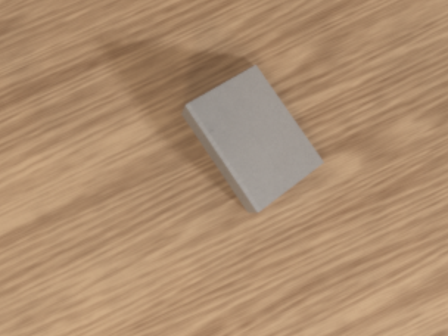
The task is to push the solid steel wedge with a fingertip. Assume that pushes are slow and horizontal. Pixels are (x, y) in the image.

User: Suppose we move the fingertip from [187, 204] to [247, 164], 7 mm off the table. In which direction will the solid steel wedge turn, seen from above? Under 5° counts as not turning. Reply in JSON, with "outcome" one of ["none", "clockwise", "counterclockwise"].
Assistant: {"outcome": "counterclockwise"}
